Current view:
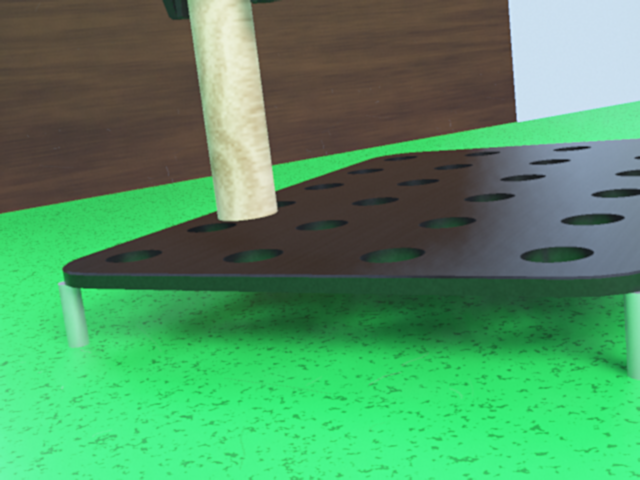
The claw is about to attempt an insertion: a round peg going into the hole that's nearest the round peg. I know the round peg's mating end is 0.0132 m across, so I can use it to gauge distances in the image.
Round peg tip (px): (247,214)
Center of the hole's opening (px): (253,255)
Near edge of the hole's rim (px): (254,261)
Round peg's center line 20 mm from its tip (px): (235,124)
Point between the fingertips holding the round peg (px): (224,10)
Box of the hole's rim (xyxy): [222, 248, 283, 262]
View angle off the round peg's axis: 81°
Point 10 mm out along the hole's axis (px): (247,211)
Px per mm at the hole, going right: 4.5
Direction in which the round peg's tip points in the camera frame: [0.12, 0.97, 0.19]
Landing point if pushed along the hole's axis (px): (252,252)
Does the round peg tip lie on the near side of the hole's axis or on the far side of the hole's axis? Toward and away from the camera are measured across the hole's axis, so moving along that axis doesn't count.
Far side
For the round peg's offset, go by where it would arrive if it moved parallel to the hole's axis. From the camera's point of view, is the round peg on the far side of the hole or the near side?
The far side
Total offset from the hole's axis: 3.2 mm
